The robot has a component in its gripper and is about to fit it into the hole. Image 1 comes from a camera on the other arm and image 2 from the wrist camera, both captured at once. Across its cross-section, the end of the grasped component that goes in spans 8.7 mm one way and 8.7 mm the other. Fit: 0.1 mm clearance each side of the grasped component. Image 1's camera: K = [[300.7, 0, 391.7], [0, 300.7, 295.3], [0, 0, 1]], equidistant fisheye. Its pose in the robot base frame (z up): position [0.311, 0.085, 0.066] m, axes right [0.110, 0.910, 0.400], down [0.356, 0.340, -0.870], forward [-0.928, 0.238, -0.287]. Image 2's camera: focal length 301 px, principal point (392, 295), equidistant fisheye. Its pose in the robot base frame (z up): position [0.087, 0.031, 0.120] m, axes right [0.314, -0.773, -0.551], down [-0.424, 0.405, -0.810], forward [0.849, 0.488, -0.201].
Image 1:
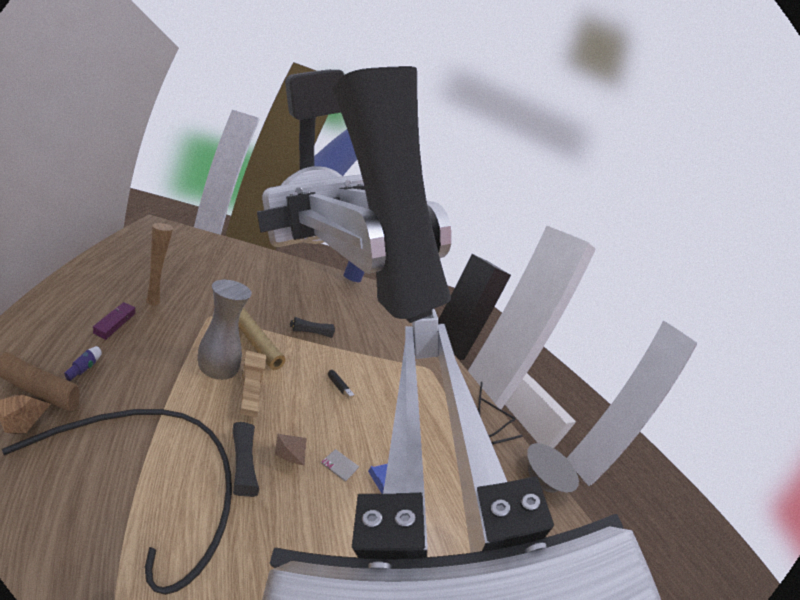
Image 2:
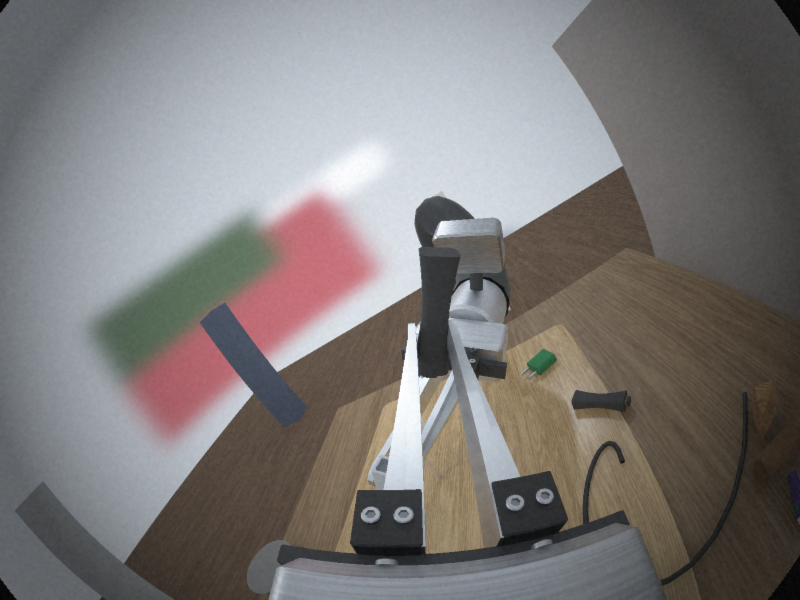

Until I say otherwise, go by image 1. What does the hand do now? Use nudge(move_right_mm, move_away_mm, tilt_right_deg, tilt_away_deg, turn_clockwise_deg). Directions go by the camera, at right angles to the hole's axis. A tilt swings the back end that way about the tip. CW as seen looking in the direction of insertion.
nudge(3.5, 52.8, 5, 4, 21)

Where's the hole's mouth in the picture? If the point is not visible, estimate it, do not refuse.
(424, 314)

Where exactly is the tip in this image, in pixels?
(415, 313)

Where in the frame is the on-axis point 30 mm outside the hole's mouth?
(421, 260)

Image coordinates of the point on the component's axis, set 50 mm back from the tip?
(388, 157)

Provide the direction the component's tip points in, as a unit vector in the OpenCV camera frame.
[0.18, 0.87, 0.45]

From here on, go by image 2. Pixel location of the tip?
(429, 373)

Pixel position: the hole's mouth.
(386, 465)

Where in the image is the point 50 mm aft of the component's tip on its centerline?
(436, 295)

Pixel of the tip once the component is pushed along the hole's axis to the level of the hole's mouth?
(431, 406)

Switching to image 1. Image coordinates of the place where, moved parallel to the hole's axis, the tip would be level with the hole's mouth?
(419, 378)

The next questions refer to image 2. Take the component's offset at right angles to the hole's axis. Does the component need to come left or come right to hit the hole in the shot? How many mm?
Left, 29.7 mm
